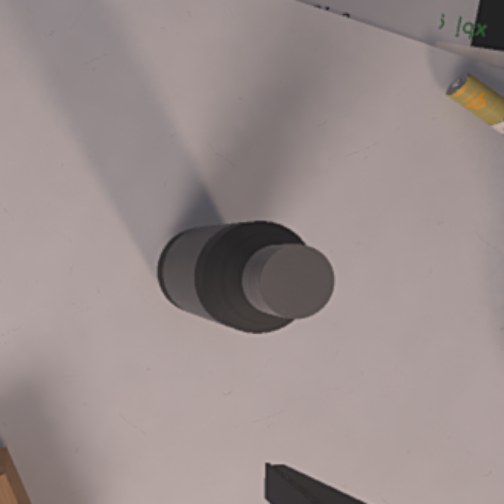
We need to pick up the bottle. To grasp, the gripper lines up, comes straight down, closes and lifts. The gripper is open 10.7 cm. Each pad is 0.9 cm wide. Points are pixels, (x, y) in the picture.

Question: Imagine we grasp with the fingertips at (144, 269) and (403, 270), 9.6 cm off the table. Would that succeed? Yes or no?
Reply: Yes
